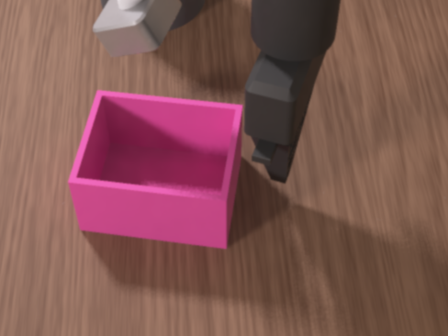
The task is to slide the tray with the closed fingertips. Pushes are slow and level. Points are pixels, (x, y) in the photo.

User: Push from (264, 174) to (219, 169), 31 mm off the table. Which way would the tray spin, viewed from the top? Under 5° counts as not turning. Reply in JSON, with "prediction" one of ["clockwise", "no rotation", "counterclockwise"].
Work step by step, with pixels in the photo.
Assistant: In the photo, it goes mostly left.
The center of mass is at (161, 172). Projected to the push's height, it's at (160, 164).
The push's line passes through the center of mass.
Pushing left, through the center of mass, slides it with almost no turn.
Answer: {"prediction": "no rotation"}
